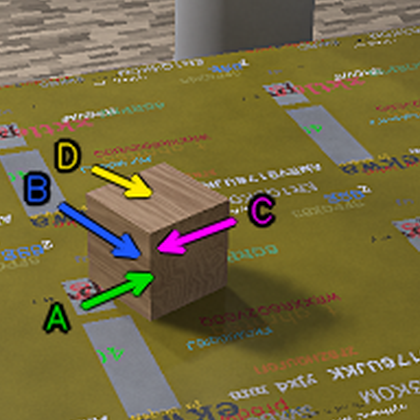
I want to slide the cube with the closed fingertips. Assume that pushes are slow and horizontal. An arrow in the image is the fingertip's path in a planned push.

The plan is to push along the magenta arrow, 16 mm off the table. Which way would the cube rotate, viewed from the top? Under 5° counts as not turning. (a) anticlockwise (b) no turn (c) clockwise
b

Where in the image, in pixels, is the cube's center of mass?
(157, 240)

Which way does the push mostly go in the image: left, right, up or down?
left

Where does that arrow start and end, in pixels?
From (232, 221) to (162, 248)
